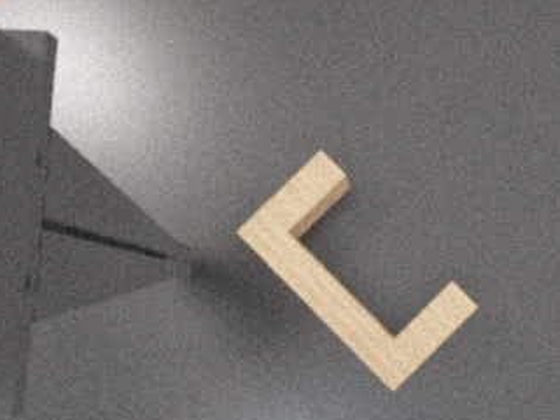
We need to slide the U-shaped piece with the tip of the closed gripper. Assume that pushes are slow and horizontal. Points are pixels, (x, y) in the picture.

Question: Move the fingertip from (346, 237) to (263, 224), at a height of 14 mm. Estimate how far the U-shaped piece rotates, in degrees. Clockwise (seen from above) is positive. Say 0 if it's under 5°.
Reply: -19

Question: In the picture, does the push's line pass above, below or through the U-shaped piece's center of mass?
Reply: Above it

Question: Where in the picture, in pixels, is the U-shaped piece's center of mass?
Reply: (347, 282)

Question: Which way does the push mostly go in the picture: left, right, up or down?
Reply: left
